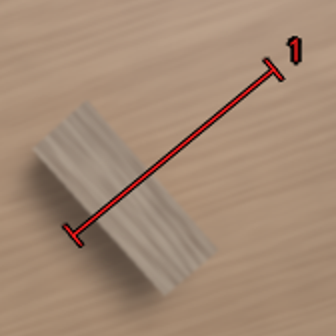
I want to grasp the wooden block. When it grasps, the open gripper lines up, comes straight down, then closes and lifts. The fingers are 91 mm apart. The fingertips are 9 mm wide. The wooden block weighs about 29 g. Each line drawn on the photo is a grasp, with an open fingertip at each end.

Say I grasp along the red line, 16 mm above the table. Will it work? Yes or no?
Yes
